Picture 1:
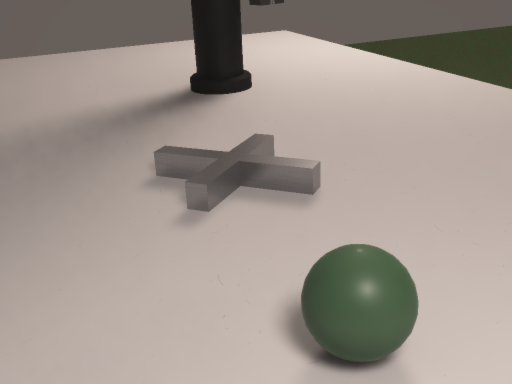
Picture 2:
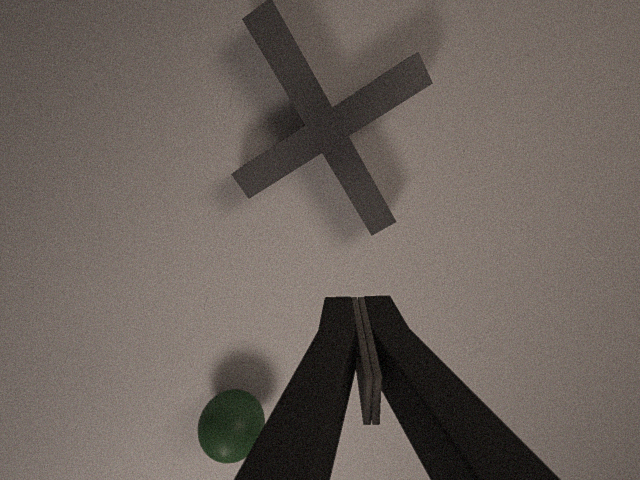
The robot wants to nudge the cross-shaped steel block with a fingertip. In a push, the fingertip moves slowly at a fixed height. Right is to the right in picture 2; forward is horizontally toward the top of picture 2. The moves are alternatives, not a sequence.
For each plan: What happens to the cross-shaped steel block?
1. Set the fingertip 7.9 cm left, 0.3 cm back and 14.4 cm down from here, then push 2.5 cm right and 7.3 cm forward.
It slides, and turns clockwise by about 40° (seen from above).
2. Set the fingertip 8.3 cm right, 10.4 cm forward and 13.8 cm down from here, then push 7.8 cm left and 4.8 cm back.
It slides along with almost no turn.
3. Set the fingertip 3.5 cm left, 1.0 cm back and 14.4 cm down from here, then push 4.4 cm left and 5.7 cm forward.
It slides, and turns clockwise by about 35° (seen from above).
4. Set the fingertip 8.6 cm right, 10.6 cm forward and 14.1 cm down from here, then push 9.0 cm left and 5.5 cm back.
It slides along with almost no turn.
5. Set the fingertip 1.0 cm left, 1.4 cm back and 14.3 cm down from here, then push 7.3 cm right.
It slides, and turns counterclockwise by about 20° (seen from above).
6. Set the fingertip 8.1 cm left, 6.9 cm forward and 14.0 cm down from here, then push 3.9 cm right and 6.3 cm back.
It slides, and turns counterclockwise by about 30° (seen from above).
